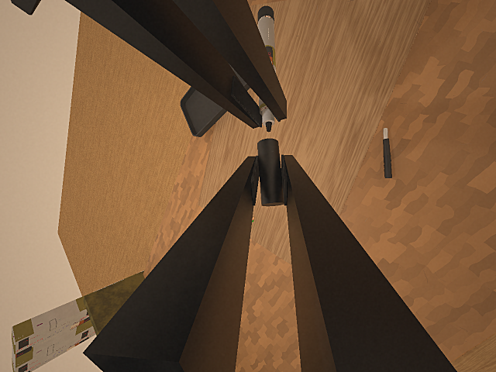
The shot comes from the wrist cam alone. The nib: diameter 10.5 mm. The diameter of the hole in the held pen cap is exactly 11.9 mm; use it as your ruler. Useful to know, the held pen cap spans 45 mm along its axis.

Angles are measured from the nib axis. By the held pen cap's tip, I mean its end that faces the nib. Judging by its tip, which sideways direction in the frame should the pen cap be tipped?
Right

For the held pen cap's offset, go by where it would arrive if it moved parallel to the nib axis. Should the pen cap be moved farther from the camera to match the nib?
Yes

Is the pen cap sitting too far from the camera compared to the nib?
No

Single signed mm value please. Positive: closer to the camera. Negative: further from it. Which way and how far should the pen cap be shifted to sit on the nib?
-3.6
